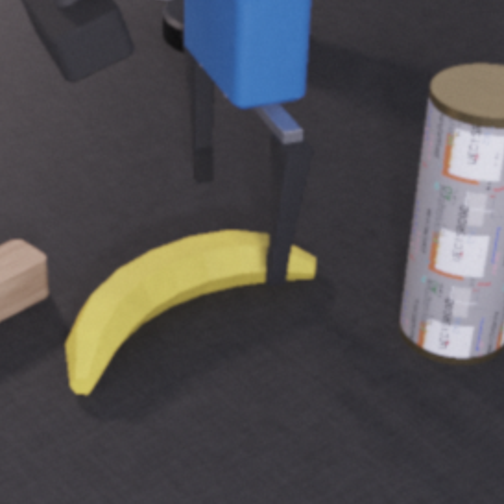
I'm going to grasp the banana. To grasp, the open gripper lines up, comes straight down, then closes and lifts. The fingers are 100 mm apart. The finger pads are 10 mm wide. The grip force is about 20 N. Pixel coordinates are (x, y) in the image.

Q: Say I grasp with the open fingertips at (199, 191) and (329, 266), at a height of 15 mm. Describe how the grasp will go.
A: It slips out as the fingers close.
